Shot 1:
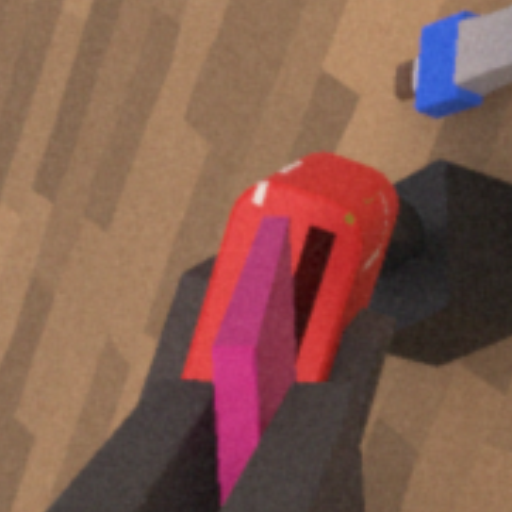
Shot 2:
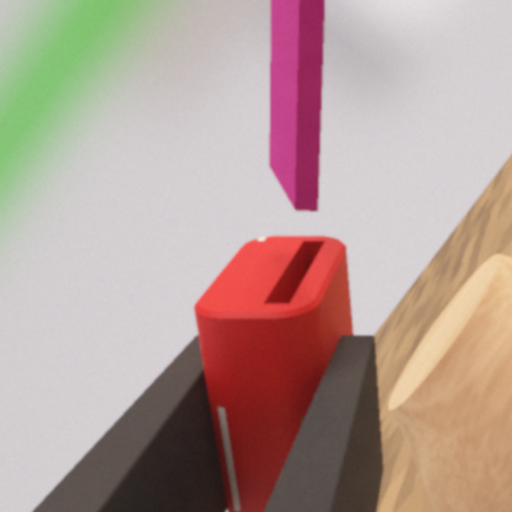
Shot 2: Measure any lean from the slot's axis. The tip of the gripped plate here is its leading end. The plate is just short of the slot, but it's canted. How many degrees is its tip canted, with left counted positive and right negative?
+7°
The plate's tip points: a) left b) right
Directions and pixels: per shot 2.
a
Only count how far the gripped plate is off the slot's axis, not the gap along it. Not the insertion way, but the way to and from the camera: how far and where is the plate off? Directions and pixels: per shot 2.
2.3 mm too far from the camera
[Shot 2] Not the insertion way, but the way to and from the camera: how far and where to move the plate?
2.3 mm closer to the camera
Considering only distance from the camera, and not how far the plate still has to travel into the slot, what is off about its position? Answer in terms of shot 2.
It is too far from the camera
